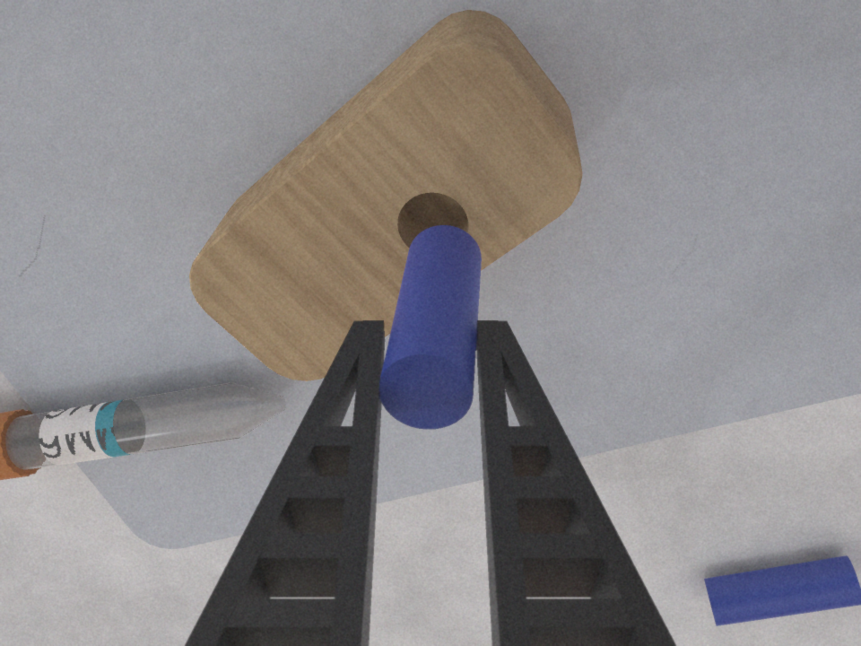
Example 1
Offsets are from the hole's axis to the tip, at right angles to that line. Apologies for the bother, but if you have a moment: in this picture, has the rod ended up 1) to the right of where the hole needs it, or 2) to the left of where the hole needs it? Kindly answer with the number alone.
1
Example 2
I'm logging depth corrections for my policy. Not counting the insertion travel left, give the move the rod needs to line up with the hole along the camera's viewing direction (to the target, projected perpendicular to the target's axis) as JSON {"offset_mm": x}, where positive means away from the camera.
{"offset_mm": -1.2}
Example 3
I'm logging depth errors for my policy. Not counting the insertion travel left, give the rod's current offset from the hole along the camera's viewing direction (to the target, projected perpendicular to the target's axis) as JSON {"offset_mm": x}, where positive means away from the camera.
{"offset_mm": 1.2}
